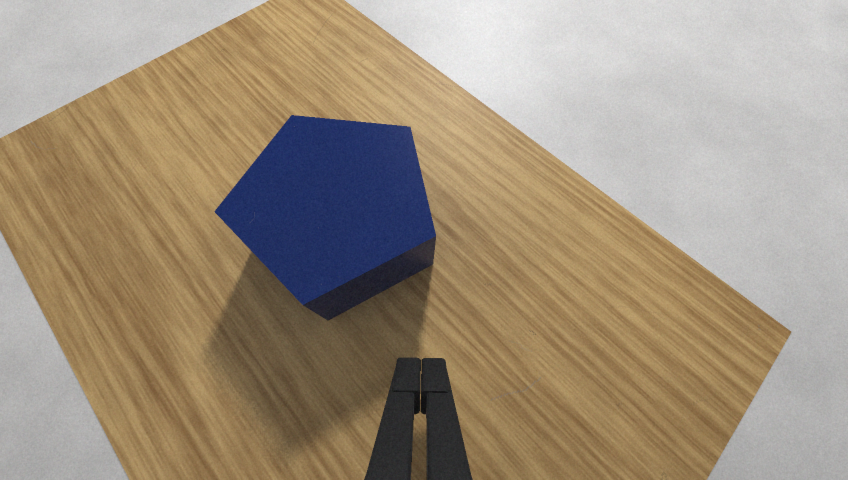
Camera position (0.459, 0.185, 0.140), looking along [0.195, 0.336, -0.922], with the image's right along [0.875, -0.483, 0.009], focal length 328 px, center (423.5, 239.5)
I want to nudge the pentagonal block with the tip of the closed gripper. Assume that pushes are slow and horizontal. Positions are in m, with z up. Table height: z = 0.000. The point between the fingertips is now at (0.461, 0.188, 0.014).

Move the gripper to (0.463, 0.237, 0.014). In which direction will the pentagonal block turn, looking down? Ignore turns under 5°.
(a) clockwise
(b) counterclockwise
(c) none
c
